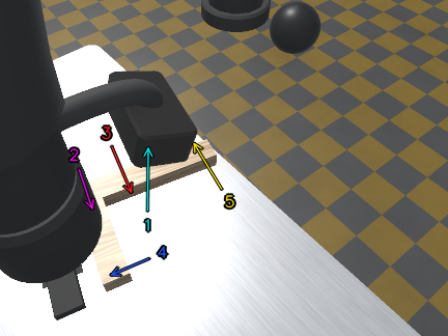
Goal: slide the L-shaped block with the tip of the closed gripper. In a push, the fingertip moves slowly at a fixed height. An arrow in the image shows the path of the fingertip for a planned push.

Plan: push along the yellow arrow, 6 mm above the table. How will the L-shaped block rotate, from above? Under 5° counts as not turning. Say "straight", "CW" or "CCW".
CCW

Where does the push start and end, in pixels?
From (221, 189) to (194, 143)
